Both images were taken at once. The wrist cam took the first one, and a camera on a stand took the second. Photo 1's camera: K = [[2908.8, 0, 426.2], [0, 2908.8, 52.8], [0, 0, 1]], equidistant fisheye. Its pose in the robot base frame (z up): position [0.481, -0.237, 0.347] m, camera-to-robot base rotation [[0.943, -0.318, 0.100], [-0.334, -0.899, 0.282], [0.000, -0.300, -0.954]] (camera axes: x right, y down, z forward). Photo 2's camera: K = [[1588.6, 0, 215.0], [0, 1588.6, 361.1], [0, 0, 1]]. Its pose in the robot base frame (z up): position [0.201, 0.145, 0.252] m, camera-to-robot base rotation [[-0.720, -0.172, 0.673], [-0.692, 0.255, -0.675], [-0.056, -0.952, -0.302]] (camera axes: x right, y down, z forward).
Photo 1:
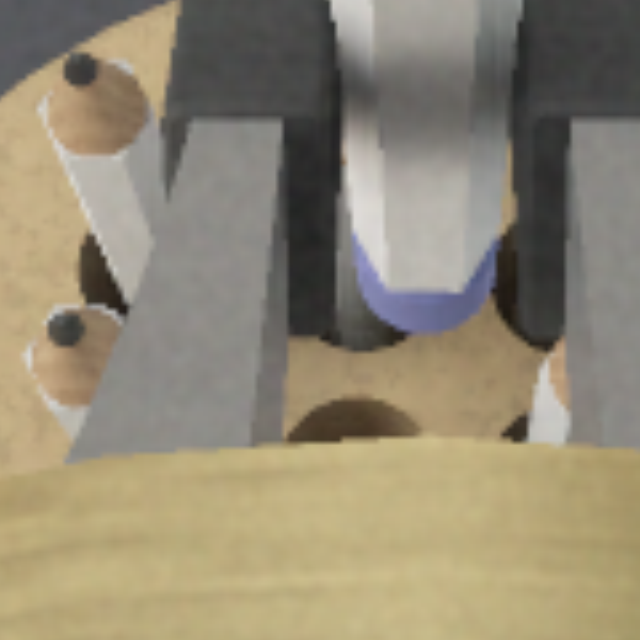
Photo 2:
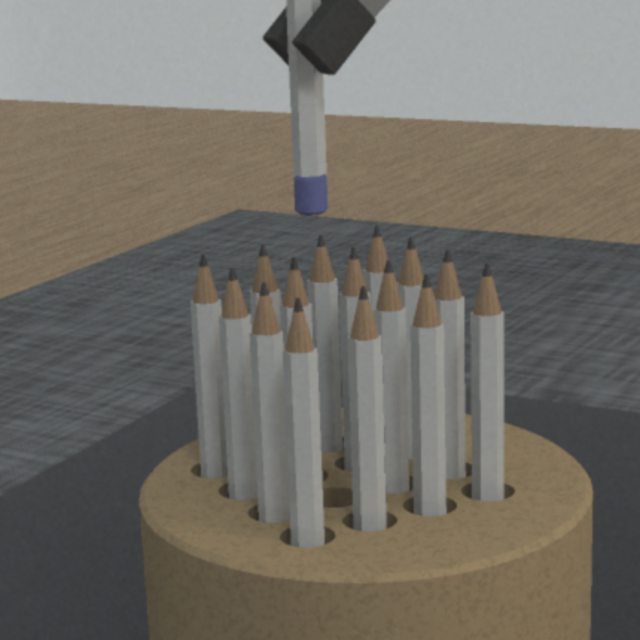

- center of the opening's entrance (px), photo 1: [356, 477]
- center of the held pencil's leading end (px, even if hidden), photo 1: [425, 269]
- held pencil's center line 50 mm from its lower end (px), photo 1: [426, 49]
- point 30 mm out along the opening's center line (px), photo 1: [349, 422]
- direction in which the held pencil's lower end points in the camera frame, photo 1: [0.00, 0.30, 0.95]
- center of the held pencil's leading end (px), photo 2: [311, 212]
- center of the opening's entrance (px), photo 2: [335, 497]
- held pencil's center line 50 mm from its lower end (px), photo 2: [304, 36]
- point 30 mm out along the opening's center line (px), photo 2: [331, 403]
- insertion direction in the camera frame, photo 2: [0.06, 0.95, 0.30]
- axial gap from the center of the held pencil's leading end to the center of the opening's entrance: 86.4 mm
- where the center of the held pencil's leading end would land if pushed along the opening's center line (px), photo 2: [322, 490]
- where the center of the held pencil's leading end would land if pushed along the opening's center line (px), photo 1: [425, 471]
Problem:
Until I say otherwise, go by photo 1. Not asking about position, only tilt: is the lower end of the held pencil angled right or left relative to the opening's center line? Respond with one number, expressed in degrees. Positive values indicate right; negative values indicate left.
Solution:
0
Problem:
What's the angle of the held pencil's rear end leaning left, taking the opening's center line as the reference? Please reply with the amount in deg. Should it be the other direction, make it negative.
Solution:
0
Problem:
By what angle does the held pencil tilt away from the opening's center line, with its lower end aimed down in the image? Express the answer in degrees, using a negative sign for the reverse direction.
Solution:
0
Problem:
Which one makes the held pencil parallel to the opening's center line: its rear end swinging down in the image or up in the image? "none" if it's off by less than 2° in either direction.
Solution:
none
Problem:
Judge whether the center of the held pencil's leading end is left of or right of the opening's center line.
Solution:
right
